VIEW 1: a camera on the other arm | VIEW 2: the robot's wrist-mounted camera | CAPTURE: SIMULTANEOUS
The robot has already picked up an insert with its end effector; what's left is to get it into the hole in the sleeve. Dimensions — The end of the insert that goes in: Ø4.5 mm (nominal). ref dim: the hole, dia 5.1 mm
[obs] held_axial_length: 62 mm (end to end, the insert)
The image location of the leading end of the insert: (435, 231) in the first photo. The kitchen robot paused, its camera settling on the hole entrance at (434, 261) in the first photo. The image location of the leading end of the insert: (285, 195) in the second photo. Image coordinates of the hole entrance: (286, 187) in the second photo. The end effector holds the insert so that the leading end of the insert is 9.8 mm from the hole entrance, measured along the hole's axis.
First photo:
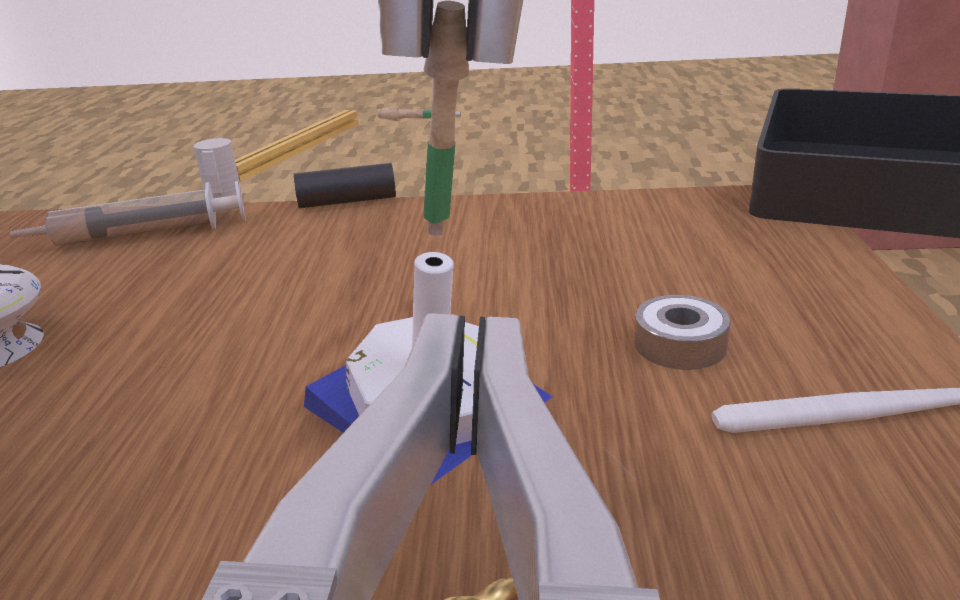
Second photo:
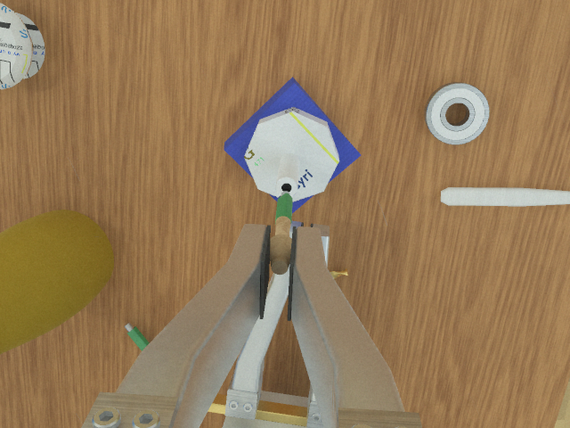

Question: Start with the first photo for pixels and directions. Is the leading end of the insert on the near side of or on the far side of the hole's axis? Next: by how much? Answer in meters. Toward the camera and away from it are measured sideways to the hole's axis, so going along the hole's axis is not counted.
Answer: 0.0002 m to the far side

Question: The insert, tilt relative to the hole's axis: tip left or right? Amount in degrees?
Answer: 1° left

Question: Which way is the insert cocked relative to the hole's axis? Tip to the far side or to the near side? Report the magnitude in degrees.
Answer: 4° to the far side

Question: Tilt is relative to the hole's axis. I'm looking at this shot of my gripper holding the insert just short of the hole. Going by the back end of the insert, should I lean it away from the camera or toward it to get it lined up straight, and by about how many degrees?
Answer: Away from the camera, 4°
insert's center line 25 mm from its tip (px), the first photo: (440, 151)
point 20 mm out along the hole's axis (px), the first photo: (437, 199)
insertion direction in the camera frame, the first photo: [-0.07, 0.81, 0.58]
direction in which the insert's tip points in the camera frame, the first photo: [-0.09, 0.77, 0.63]
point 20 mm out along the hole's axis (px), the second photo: (284, 203)
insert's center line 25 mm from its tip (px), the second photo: (283, 220)
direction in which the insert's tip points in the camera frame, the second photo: [0.04, -0.47, 0.88]
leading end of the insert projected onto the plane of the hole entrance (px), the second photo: (286, 187)
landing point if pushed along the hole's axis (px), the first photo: (434, 261)

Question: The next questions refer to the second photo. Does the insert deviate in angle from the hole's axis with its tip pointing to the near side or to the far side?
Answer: near side

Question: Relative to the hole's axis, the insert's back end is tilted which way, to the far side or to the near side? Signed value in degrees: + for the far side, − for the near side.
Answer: 4
